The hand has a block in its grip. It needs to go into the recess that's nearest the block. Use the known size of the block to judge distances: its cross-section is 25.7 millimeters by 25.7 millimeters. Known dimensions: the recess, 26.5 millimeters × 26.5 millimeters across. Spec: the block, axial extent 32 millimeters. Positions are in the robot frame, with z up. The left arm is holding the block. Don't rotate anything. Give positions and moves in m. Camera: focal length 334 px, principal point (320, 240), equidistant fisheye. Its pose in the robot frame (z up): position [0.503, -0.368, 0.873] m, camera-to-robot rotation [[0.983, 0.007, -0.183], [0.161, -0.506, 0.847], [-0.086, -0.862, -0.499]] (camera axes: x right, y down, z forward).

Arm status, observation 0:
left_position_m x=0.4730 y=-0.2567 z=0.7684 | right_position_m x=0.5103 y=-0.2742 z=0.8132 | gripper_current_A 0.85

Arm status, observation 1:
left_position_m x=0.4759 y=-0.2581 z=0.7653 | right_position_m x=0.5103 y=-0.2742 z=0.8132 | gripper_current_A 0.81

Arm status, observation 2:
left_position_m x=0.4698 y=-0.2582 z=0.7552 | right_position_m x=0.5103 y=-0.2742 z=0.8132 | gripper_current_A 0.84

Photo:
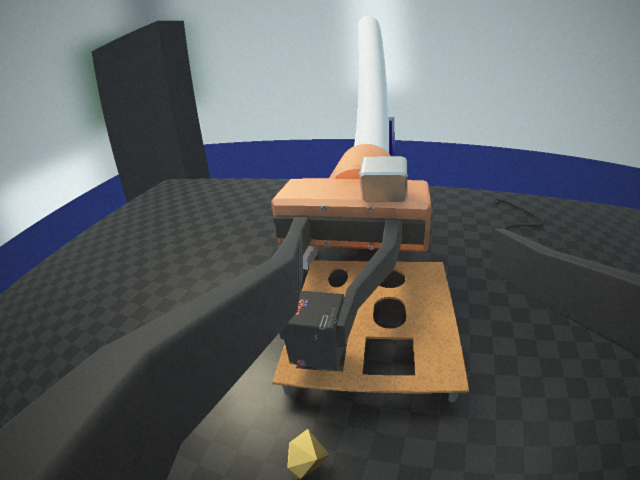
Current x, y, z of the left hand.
x=0.4698 y=-0.2582 z=0.7552
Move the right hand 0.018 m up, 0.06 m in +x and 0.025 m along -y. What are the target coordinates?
x=0.5703 y=-0.2992 z=0.8312
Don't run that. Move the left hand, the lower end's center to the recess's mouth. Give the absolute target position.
x=0.4702 y=-0.2520 z=0.7459
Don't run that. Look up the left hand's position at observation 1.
x=0.4759 y=-0.2581 z=0.7653
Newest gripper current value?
0.84 A
